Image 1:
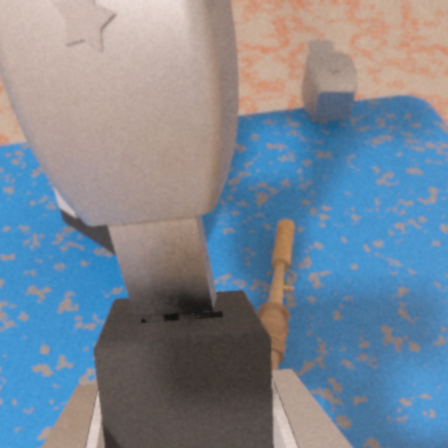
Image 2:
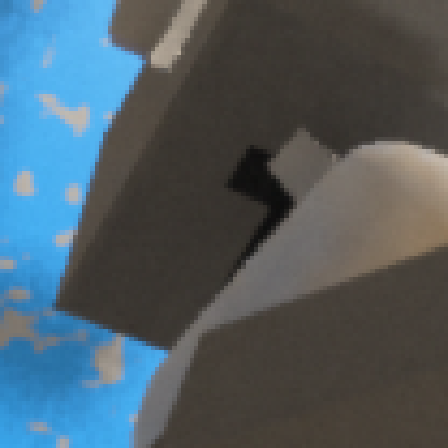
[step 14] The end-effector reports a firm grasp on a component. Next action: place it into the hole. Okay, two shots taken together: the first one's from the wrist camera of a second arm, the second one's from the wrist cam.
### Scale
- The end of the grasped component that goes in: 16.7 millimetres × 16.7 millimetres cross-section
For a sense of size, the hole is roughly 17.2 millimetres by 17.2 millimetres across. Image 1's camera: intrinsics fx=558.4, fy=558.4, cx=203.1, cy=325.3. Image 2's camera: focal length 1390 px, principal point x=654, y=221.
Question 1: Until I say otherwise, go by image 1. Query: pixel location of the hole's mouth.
x=181, y=309
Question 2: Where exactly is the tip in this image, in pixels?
x=181, y=293
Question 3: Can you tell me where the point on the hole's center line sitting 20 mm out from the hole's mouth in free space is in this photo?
x=175, y=218
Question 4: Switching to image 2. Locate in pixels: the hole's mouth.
x=291, y=252
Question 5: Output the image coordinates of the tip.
x=307, y=246
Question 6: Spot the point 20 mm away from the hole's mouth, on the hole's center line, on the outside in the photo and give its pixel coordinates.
x=287, y=375
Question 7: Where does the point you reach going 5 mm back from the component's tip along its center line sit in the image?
x=321, y=265
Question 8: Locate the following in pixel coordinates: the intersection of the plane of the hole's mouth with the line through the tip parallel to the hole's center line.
x=308, y=222
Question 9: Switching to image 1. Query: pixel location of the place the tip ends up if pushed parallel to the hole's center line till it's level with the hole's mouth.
x=183, y=313
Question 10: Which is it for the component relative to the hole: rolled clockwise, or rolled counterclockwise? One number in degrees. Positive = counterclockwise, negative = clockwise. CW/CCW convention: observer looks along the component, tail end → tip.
-15.0
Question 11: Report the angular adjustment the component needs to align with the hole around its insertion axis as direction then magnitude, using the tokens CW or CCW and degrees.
CCW 15.0
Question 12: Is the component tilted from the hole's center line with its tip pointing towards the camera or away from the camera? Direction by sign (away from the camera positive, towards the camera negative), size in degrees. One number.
15.9
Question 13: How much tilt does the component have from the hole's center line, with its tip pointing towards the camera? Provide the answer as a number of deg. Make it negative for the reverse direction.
-15.9
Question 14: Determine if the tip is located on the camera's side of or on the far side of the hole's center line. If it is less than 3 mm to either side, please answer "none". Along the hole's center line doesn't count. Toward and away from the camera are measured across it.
Camera's side
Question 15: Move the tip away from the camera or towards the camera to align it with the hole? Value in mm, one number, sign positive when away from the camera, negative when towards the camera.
4
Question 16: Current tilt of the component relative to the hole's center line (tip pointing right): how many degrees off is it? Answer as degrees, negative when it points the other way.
7.8
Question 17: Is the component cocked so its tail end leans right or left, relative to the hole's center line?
Left
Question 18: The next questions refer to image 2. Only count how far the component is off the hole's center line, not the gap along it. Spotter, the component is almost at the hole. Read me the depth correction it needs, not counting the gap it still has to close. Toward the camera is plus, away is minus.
-3 mm
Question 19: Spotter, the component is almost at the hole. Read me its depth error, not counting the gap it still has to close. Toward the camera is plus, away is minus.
+3 mm
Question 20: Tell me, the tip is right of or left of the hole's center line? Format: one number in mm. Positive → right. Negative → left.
1
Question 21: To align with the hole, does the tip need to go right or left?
Left
